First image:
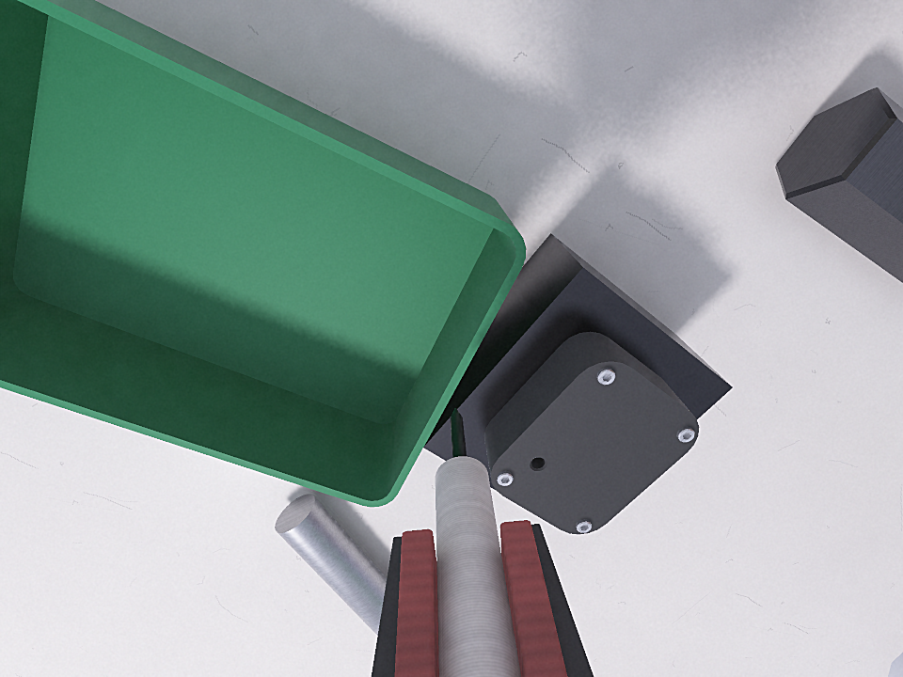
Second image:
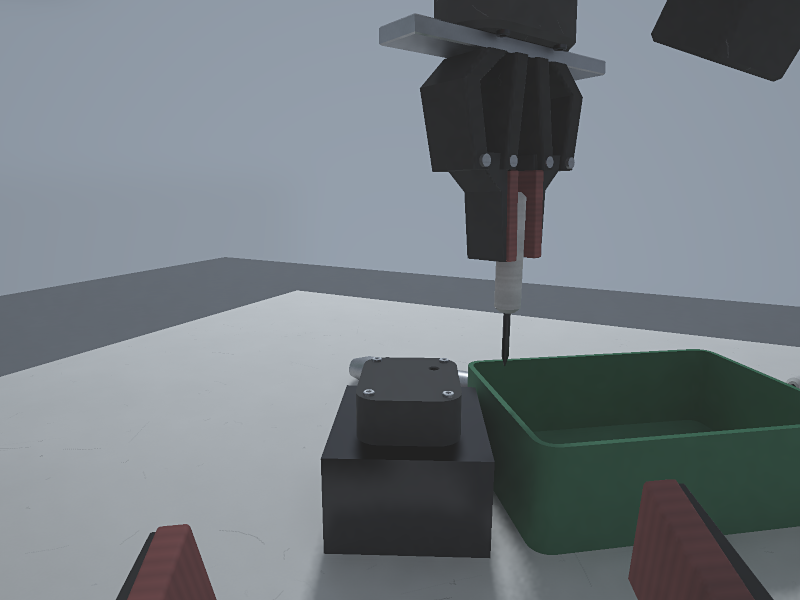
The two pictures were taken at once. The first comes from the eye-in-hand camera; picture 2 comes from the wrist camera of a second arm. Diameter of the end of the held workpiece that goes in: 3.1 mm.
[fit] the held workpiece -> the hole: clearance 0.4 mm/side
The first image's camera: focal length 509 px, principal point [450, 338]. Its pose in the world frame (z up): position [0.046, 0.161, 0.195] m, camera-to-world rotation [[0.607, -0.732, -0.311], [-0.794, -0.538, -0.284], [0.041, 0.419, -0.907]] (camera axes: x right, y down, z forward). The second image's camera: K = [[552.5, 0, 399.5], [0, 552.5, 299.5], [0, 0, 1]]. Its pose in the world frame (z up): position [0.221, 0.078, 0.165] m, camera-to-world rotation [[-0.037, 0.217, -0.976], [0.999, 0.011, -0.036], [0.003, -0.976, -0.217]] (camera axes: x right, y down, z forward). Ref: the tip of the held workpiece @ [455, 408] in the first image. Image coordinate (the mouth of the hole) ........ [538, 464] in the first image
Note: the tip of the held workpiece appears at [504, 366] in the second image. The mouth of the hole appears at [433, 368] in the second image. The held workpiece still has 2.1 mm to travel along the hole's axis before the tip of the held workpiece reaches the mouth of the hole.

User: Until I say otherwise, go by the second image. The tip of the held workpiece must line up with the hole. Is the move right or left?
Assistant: Left
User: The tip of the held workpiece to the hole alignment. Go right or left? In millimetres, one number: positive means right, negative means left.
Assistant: -30.2
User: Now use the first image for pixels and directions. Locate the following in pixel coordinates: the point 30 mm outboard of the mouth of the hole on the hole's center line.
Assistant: [565, 551]
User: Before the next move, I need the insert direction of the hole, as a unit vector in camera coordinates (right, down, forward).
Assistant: [-0.04, -0.42, 0.91]
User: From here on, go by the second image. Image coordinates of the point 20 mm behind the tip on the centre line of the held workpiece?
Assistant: [506, 321]
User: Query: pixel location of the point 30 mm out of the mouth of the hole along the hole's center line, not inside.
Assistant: [435, 301]
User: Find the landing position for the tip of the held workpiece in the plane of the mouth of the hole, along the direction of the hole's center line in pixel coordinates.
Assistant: [504, 370]
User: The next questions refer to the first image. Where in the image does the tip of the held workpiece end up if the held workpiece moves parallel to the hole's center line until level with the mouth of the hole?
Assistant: [455, 404]
